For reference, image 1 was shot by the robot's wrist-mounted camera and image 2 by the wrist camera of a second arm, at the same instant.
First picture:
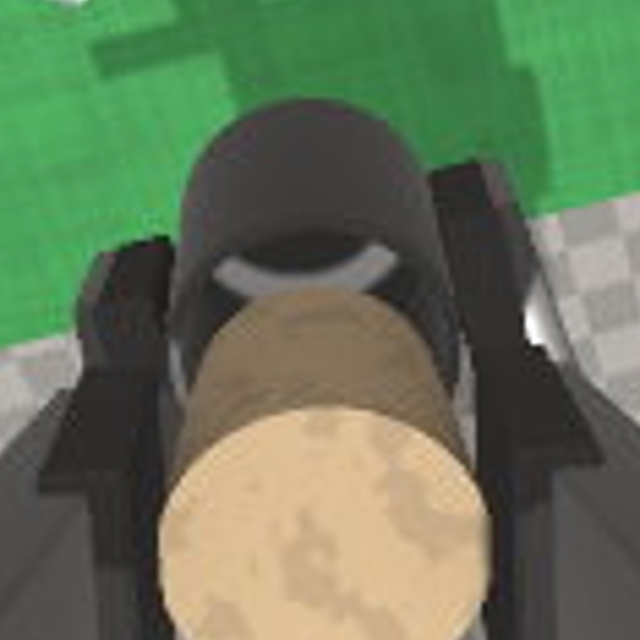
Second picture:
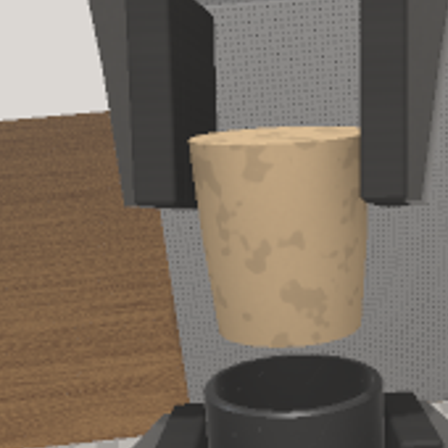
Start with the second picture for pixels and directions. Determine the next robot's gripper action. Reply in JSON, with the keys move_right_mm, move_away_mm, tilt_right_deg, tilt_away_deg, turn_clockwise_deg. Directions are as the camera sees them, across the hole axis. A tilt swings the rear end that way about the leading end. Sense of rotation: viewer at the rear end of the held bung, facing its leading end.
{"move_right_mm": 0.0, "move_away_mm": 0.0, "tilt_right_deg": 0, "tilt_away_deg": 0, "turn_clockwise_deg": 0}
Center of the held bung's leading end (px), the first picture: (317, 397)
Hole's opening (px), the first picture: (315, 355)
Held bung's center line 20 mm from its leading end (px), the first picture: (323, 522)
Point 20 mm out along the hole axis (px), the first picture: (320, 469)
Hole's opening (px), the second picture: (293, 381)
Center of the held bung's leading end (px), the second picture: (290, 325)
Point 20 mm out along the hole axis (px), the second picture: (285, 236)
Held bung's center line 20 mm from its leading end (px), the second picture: (281, 174)
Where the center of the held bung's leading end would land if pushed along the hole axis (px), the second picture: (293, 381)
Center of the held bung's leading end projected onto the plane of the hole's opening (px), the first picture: (315, 355)
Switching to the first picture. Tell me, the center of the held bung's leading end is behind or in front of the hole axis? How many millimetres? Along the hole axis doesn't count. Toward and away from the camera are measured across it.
0.0 mm
